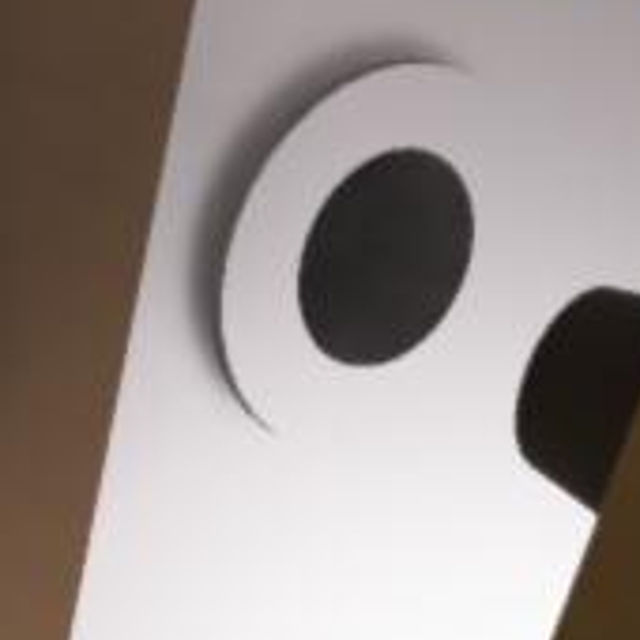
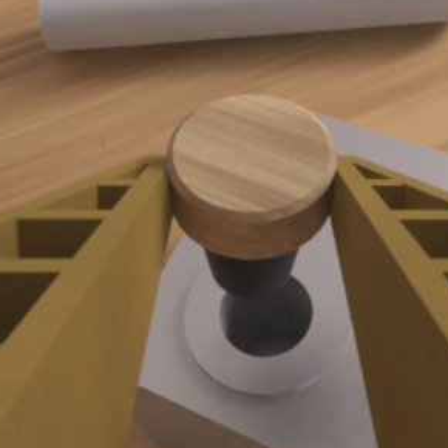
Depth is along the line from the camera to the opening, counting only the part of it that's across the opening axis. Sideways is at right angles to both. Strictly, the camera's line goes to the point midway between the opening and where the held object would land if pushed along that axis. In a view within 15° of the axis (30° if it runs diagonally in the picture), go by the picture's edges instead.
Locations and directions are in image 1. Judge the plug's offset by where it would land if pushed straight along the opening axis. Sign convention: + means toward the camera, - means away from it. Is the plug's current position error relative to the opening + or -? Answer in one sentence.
The error is +.
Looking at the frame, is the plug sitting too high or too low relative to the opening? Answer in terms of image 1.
Too low
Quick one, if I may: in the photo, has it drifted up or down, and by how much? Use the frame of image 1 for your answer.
Down, 2.5 mm
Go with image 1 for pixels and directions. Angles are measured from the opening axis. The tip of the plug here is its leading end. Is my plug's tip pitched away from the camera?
No.
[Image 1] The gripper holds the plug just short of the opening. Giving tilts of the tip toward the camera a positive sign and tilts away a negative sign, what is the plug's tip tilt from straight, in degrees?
+9.1°
